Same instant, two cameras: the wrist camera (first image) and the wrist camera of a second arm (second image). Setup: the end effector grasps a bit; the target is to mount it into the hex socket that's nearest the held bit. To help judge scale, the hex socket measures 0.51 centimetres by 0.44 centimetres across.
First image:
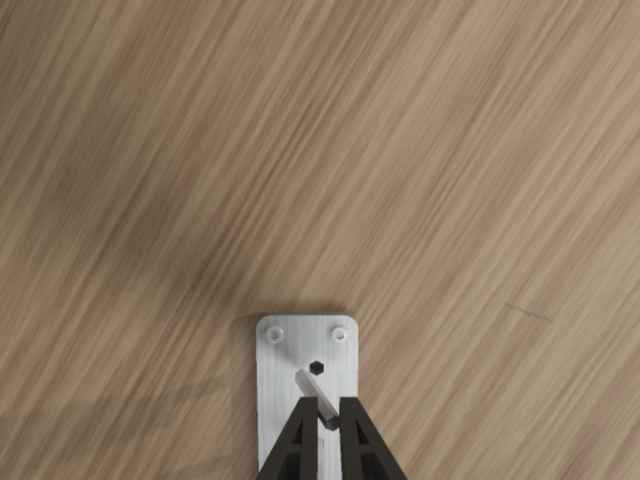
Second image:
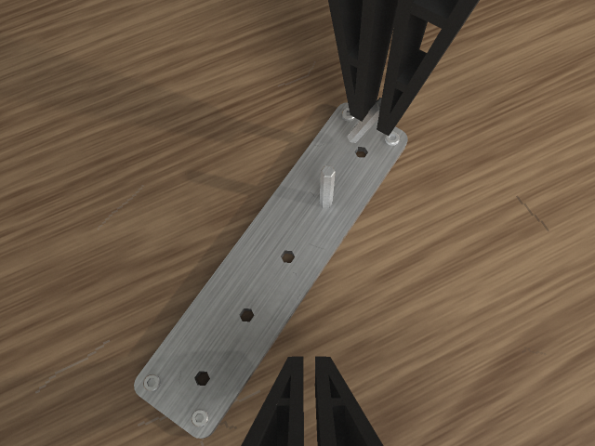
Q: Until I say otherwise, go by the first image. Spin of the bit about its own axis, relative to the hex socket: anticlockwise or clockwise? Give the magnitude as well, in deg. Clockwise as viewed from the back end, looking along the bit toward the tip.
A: 0 degrees
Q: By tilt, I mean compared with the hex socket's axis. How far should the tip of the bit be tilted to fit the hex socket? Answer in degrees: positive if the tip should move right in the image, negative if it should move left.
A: +17°
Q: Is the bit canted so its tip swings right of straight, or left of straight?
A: Left
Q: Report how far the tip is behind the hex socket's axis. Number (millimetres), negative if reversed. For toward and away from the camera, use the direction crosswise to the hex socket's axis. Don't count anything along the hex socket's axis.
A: 0
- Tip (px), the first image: (301, 375)
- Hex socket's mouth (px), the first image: (316, 368)
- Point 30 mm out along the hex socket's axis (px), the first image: (315, 414)
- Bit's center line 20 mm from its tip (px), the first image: (321, 405)
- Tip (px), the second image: (352, 137)
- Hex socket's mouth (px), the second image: (361, 152)
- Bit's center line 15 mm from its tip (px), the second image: (366, 122)
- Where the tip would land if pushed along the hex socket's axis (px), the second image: (351, 146)
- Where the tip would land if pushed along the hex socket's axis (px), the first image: (301, 367)
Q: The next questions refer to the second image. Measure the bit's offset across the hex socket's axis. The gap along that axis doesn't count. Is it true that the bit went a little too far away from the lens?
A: Yes
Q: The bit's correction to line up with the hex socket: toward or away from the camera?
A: Toward
